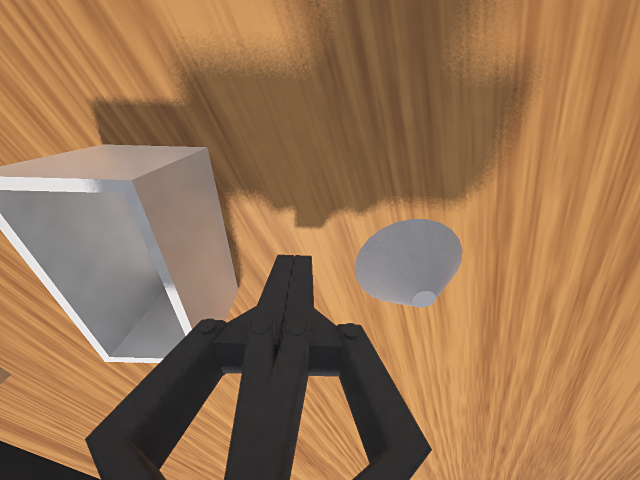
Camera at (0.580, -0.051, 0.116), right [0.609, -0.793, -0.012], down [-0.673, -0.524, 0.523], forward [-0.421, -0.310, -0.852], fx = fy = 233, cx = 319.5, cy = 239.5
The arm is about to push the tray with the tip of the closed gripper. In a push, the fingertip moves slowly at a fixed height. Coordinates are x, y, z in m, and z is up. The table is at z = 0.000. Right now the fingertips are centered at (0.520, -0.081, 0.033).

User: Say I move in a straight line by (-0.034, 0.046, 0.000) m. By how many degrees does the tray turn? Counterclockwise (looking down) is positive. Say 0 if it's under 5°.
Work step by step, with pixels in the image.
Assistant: The push goes from (294, 268) to (169, 266).
In the image, it goes mostly left.
The center of mass is at (160, 252). Projected to the push's height, it's at (144, 266).
The push's line passes through the center of mass.
Pushing left, through the center of mass, slides it with almost no turn.
Answer: 0

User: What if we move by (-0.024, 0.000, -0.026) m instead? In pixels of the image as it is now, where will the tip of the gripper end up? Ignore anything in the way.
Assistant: (276, 266)

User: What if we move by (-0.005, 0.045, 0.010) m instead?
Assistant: (181, 232)

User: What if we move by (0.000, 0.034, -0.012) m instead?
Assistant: (234, 214)

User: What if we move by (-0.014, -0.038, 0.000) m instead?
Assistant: (340, 320)

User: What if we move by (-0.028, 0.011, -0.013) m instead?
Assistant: (250, 276)

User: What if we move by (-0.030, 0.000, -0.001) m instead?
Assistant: (261, 304)
